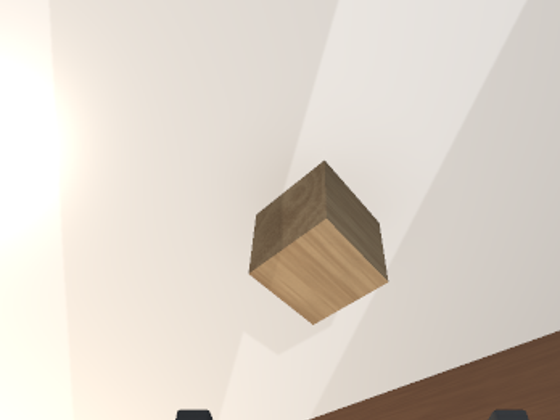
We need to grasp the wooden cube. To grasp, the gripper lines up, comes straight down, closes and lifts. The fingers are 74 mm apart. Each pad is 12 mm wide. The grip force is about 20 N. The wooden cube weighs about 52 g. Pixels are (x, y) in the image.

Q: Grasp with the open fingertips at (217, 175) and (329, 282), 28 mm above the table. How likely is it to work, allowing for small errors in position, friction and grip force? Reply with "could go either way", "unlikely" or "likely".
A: unlikely
